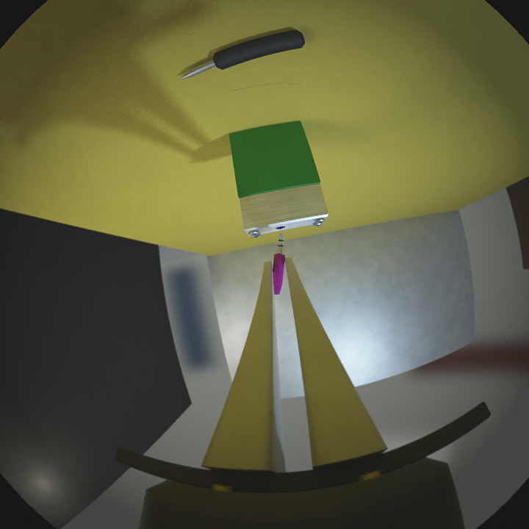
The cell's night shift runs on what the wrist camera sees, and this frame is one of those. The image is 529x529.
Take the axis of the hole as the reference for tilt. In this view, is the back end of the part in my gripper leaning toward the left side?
Yes
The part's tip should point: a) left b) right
a
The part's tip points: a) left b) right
b
